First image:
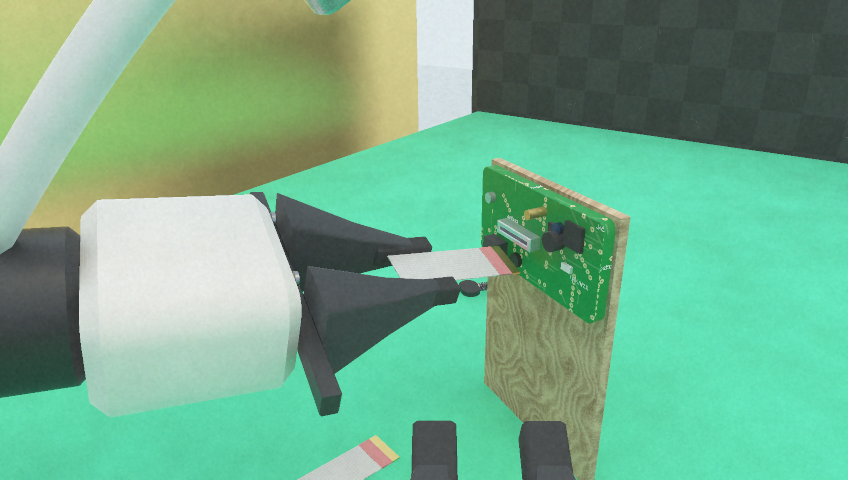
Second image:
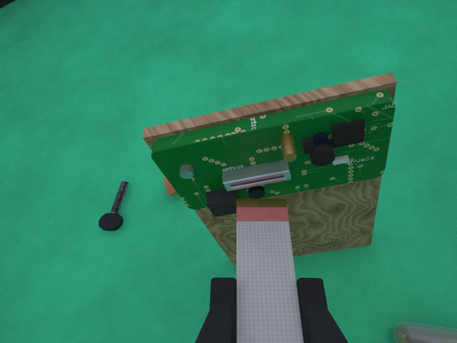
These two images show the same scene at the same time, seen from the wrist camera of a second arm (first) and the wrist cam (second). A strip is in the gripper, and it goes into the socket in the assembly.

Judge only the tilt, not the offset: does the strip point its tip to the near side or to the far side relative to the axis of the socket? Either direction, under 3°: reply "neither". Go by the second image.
Far side
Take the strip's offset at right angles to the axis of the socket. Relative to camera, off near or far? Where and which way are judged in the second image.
Far
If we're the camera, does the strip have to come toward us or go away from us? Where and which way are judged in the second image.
toward us
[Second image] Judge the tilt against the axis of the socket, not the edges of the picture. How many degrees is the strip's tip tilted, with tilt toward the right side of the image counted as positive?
2°
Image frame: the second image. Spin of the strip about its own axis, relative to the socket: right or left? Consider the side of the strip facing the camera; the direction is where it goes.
Right
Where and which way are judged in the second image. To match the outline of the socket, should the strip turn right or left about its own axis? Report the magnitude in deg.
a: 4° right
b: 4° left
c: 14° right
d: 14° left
d
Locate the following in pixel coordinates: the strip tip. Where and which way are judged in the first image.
(509, 259)
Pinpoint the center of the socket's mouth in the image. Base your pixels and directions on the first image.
(512, 235)
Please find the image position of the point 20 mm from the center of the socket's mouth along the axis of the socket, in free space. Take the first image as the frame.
(470, 245)
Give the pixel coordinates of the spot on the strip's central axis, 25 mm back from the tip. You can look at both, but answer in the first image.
(457, 264)
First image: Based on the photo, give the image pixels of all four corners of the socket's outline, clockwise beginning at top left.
(499, 226), (526, 242), (526, 246), (499, 229)
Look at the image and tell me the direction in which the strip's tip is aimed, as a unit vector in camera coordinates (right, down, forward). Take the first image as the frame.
[0.90, -0.07, 0.44]
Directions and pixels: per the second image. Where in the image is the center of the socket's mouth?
(256, 181)
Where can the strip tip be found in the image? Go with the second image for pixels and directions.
(261, 199)
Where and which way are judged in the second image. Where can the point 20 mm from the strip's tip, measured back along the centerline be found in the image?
(264, 246)
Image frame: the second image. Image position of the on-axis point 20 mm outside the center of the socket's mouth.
(262, 234)
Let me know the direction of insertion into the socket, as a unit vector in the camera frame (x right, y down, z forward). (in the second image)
[-0.05, -0.81, 0.58]
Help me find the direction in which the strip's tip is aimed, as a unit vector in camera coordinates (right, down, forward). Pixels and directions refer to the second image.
[0.01, -0.74, 0.67]
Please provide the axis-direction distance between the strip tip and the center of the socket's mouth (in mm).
1
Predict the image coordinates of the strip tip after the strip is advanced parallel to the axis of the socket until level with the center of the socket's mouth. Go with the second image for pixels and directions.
(260, 197)
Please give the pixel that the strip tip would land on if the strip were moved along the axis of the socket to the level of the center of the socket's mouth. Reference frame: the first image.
(510, 259)
